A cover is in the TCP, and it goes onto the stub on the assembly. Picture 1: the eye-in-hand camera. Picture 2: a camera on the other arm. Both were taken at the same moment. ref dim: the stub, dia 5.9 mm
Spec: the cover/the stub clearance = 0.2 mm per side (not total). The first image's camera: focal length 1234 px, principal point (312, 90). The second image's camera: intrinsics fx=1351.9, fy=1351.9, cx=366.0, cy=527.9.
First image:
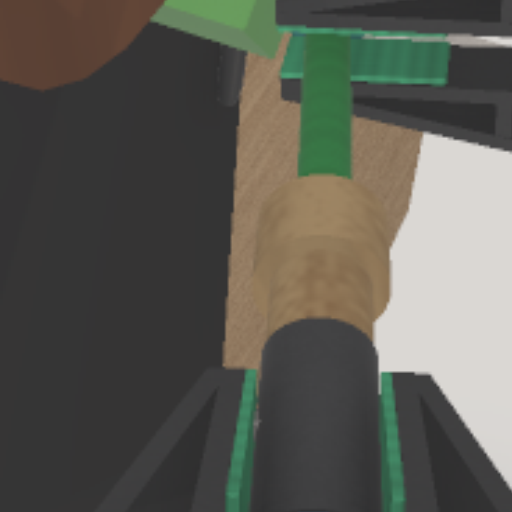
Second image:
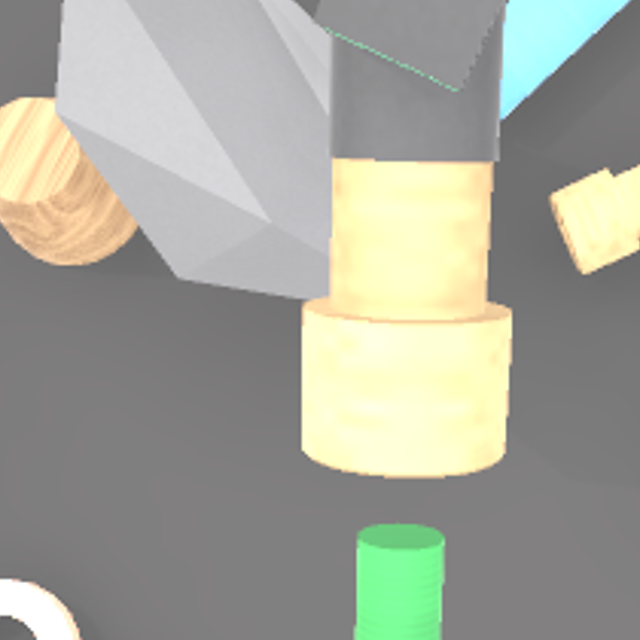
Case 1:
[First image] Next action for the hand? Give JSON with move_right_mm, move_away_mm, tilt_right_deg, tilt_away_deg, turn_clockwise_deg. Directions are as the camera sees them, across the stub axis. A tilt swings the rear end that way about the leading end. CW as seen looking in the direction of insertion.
{"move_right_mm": 0.0, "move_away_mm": -0.1, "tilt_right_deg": 0, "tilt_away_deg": 0, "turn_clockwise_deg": 0}
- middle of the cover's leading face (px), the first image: (323, 225)
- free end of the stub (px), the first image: (324, 188)
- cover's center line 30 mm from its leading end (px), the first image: (317, 458)
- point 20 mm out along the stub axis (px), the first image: (320, 322)
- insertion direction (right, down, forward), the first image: [0.02, -0.56, 0.83]
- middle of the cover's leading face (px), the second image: (402, 451)
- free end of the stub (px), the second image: (400, 536)
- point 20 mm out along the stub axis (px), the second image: (409, 237)
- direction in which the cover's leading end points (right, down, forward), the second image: [-0.03, 0.95, 0.30]
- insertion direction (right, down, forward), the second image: [-0.02, 0.95, 0.30]
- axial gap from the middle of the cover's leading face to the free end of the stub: 6.0 mm
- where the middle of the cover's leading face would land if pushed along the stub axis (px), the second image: (400, 536)
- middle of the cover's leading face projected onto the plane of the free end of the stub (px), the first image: (323, 189)
